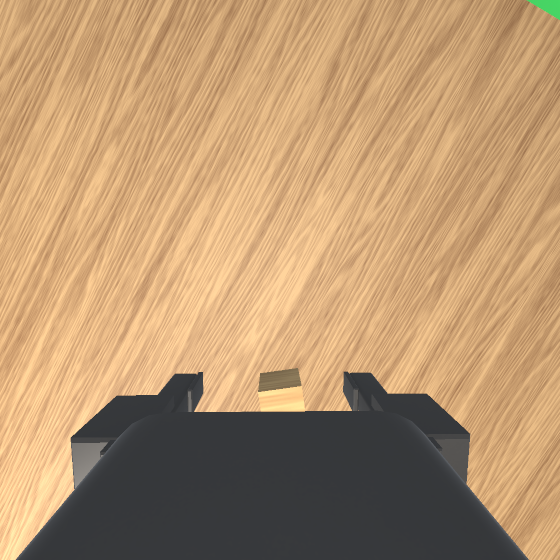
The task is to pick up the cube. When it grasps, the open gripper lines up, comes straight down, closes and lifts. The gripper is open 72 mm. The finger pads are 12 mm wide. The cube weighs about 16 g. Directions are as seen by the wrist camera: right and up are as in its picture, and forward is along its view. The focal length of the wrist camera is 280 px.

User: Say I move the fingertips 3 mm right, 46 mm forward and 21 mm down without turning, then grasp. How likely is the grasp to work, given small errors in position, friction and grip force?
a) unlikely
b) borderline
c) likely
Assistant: b

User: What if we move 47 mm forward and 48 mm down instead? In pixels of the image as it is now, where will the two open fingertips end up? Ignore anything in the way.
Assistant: [222, 427] and [327, 426]

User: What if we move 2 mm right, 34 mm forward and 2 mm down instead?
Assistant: [220, 366] and [333, 365]

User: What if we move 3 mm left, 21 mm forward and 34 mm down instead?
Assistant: [207, 427] and [329, 426]

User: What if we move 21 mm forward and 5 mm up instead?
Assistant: [213, 360] and [335, 360]

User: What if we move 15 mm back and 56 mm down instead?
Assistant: [194, 515] and [350, 512]

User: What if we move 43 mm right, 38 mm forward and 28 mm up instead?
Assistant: [285, 318] and [395, 318]

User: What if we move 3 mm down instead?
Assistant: [202, 387] and [342, 387]

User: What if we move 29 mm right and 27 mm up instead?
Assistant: [260, 330] and [399, 329]
